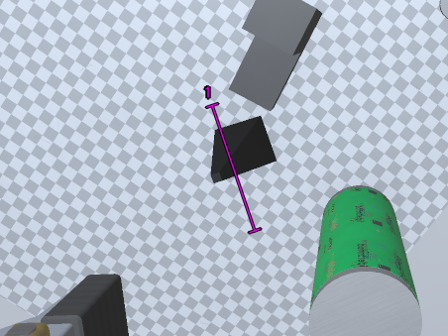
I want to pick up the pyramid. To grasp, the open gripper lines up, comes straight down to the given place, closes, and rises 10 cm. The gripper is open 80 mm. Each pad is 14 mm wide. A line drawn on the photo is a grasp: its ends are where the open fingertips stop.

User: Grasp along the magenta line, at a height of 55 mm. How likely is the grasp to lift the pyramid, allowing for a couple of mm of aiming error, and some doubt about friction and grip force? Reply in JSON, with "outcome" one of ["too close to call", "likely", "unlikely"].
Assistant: {"outcome": "likely"}
